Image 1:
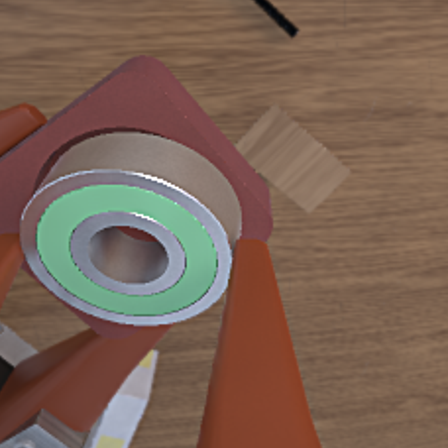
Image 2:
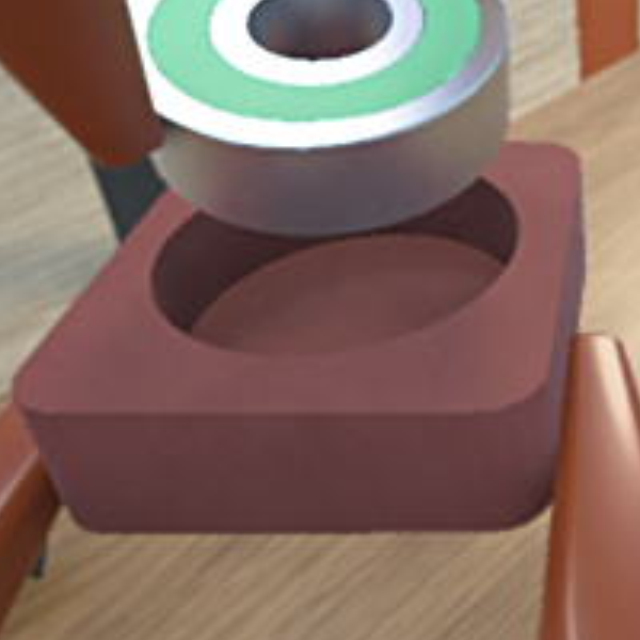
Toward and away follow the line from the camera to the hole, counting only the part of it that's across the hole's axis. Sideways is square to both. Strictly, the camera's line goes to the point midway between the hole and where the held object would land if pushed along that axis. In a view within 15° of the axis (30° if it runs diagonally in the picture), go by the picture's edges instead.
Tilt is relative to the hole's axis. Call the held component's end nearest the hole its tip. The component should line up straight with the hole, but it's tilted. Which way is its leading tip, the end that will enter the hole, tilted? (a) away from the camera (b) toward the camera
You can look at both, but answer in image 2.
a
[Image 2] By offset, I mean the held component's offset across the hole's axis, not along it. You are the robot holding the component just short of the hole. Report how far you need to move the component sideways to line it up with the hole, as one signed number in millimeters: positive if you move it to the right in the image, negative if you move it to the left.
-2 mm
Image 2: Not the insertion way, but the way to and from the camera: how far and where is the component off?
9 mm too far from the camera
